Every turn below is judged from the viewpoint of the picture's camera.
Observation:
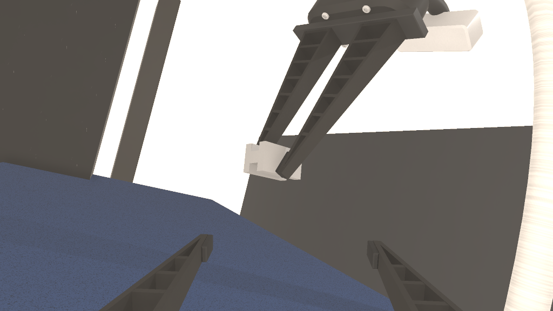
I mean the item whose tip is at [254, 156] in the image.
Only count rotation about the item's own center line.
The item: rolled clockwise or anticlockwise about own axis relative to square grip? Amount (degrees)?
Anticlockwise, 13.0°
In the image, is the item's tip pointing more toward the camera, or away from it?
Toward
